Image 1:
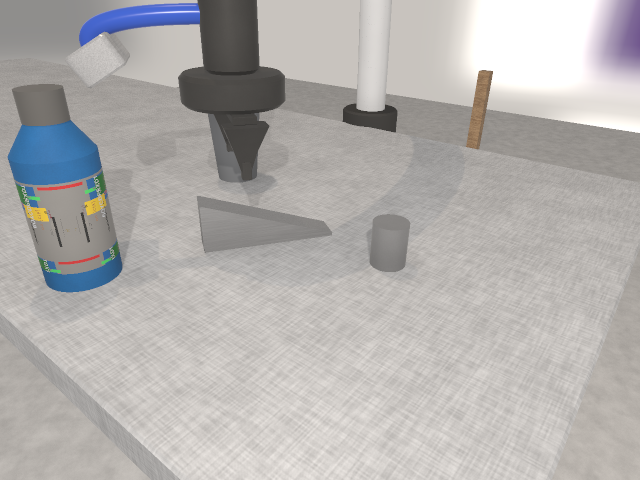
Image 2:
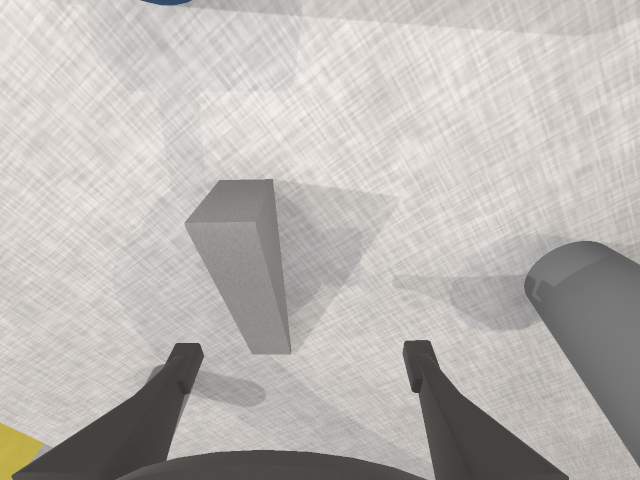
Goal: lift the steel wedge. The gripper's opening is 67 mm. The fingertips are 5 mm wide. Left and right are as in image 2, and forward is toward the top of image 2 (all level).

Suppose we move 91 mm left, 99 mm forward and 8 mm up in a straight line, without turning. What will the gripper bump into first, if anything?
The bottle
